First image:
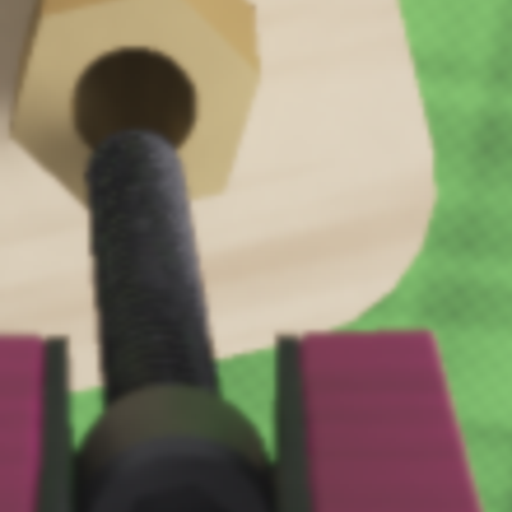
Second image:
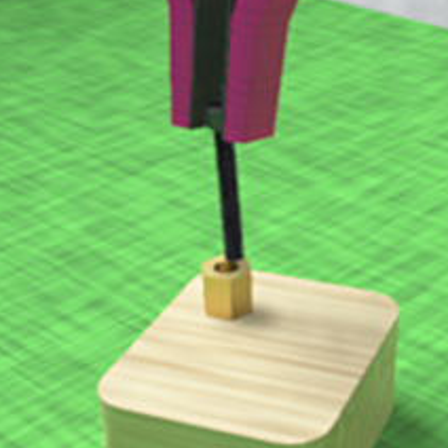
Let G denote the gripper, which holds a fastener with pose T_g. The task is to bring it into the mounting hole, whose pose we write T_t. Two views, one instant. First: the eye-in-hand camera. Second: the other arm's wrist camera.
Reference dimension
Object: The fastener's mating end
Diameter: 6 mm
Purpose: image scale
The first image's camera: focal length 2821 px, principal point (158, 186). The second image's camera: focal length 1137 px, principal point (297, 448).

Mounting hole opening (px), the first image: (134, 106)
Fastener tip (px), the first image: (134, 174)
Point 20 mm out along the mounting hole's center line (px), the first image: (131, 240)
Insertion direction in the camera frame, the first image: [0.00, -0.37, 0.93]
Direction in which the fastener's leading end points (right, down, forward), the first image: [-0.05, -0.37, 0.93]
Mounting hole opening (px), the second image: (226, 267)
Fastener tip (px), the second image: (234, 258)
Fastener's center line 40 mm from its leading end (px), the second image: (222, 116)
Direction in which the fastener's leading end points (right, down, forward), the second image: [0.05, 0.82, 0.58]
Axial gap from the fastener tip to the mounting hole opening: 1.2 mm
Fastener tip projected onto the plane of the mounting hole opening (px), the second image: (234, 261)
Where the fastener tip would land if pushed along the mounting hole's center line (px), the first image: (134, 167)
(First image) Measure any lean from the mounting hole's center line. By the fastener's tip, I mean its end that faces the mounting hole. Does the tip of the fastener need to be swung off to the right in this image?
Yes.
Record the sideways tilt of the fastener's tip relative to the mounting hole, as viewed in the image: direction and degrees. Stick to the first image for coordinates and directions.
Left, 3°
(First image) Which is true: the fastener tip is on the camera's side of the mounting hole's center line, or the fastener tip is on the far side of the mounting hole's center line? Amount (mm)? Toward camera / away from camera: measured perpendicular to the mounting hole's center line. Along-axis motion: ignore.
Far side, 3.8 mm
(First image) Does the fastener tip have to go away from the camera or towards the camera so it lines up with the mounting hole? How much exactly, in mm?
Towards, 3.8 mm
